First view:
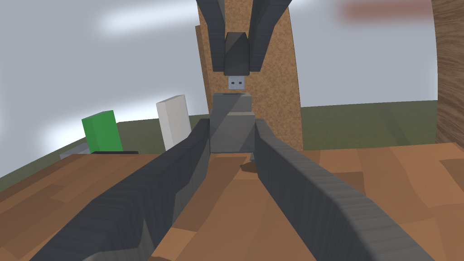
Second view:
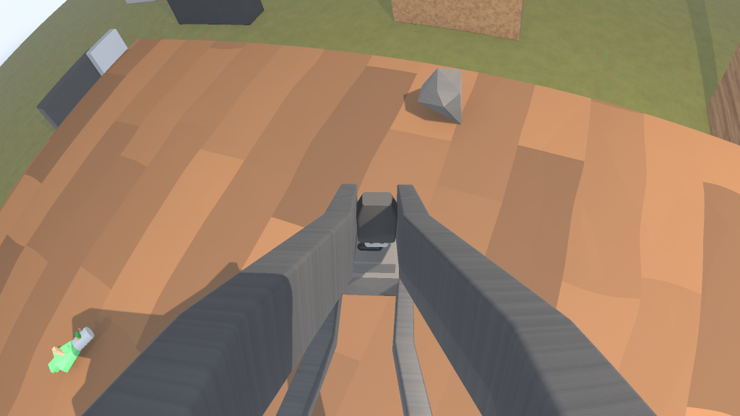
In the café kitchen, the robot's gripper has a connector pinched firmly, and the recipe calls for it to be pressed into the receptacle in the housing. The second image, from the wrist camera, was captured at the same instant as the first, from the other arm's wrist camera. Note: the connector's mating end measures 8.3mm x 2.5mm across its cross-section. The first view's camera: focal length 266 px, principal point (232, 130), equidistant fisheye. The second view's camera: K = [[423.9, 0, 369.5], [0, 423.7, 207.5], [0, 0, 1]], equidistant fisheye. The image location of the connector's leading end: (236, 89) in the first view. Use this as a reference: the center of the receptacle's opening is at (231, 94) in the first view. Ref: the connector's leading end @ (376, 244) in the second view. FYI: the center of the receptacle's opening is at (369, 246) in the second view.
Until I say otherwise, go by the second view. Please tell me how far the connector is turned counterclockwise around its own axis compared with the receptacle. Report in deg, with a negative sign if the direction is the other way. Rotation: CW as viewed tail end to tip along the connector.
1
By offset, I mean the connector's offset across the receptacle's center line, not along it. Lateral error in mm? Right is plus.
2.4 mm
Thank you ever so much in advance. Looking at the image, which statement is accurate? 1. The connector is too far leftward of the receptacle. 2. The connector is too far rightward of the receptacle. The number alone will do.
2
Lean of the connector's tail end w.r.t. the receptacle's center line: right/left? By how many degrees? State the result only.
0°
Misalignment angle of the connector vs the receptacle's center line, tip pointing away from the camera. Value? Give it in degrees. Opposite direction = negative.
0
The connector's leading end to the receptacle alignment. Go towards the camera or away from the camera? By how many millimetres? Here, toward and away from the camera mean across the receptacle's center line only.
away, 0.2 mm
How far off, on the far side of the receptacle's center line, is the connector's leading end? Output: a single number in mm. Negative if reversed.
-0.2
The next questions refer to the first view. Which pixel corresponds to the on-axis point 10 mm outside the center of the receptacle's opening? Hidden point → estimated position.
(231, 73)
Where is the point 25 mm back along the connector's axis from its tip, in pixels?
(236, 39)
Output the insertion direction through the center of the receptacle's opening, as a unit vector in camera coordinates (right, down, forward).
[0.00, 0.97, 0.24]
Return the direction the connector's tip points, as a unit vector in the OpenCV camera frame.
[0.00, 0.97, 0.24]
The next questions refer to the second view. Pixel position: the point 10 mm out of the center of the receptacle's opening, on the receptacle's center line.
(369, 232)
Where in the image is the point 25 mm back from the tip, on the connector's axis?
(377, 204)
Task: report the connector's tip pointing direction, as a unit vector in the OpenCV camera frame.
[0.01, 0.55, 0.84]
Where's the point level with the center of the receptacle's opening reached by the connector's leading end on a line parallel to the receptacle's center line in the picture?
(376, 247)
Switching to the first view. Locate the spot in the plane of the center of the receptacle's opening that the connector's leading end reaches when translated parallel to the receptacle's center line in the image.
(236, 94)
